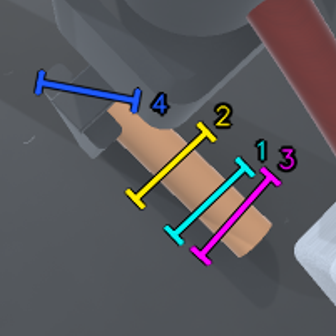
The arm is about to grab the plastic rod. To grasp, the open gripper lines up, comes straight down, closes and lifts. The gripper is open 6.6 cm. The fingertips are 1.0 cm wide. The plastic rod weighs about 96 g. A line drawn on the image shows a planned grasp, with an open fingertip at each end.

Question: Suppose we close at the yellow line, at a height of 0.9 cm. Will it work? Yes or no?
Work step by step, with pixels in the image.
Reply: Open fingertips: (135, 199) and (206, 132)
Way in: clear.
The fingers overlap it by 2.2 cm from their tips.
Width at the pads: 3.0 cm
Once gripped, the pads press on it head-on.
Weight: about 96 g
Center of mass: (173, 162), 0.0 cm horizontally from the middle of where it's gripped
The pads can hold that.
Answer: Yes
